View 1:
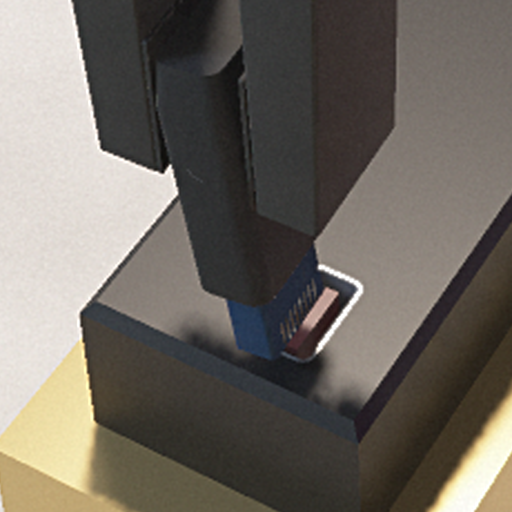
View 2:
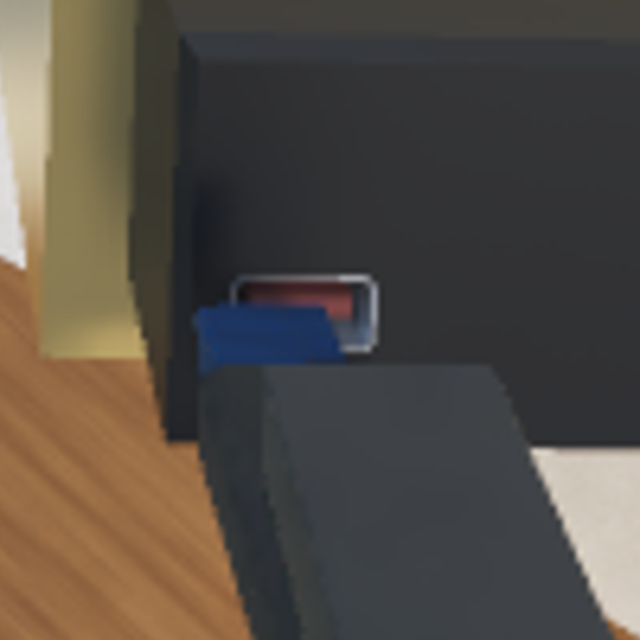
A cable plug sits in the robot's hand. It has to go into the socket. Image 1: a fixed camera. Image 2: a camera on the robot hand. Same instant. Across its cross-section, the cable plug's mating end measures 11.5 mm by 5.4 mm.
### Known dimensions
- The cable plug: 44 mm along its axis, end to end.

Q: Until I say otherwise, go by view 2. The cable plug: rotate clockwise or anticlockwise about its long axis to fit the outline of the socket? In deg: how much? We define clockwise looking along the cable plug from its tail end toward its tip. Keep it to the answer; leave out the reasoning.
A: 2° clockwise
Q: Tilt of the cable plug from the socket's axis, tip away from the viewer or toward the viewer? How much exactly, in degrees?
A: 7° away
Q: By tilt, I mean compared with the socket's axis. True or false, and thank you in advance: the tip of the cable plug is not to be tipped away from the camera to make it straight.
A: True
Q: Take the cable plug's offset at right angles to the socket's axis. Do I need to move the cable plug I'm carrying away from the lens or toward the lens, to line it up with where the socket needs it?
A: I need to move it away from the lens.
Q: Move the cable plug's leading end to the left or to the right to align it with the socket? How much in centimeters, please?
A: 0.43 cm right
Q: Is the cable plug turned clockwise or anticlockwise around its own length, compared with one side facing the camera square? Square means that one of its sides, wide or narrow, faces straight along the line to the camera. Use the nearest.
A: Clockwise
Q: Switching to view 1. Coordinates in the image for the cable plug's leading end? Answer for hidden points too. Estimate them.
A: (281, 319)
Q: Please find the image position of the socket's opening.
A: (311, 313)
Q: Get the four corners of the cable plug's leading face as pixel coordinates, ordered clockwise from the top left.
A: (286, 276), (326, 289), (276, 363), (234, 349)
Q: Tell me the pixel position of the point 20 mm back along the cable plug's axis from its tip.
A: (253, 194)
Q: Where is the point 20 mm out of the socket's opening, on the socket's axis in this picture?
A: (306, 200)
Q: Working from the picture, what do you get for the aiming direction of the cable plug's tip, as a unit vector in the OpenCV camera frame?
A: [0.09, 0.80, 0.60]
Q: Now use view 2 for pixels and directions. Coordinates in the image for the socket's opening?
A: (304, 313)
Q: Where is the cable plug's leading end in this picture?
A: (261, 336)
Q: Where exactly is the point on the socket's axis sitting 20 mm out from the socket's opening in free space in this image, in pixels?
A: (369, 505)
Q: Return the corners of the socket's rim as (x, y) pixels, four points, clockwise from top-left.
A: (237, 277), (372, 280), (370, 348), (235, 346)
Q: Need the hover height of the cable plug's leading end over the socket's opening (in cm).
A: 0.40
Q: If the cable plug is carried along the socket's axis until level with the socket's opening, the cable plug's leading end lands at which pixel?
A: (251, 302)
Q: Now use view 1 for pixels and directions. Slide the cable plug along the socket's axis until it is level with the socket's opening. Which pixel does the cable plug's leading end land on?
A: (282, 340)
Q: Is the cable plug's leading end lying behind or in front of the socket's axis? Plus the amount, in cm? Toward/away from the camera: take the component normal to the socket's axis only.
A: 0.35 cm in front
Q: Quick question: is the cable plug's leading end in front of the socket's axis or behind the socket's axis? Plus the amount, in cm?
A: 0.35 cm in front
